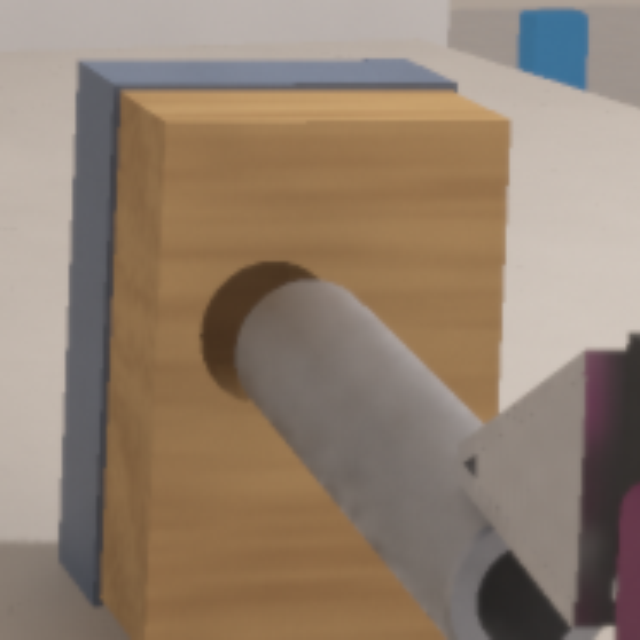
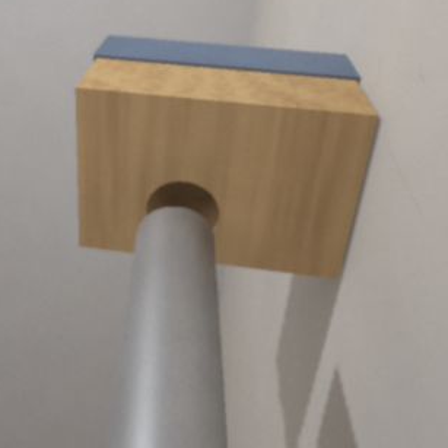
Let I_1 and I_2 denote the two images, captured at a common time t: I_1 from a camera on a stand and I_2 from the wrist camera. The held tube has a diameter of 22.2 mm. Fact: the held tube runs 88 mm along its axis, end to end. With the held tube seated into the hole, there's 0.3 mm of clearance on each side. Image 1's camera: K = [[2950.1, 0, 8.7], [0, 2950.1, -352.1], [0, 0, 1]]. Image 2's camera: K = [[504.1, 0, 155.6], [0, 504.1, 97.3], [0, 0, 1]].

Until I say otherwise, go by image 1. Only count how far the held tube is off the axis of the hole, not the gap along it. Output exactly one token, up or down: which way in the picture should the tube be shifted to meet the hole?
down
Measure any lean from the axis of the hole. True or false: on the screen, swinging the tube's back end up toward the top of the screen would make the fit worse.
False
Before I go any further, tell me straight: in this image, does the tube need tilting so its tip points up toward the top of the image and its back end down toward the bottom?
No
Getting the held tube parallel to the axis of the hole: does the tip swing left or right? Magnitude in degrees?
1.1° left
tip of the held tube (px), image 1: (305, 350)
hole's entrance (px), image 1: (270, 333)
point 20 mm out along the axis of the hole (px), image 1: (313, 368)
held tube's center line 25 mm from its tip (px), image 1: (360, 410)
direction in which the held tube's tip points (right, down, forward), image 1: [-0.21, -0.11, 0.97]
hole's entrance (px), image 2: (182, 212)
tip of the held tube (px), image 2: (175, 238)
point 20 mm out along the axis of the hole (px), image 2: (176, 256)
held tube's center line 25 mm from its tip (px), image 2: (172, 308)
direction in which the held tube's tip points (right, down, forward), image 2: [0.06, -0.42, 0.91]
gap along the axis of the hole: 13.8 mm
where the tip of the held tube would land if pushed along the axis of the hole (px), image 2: (179, 209)
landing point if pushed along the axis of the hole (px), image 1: (276, 327)
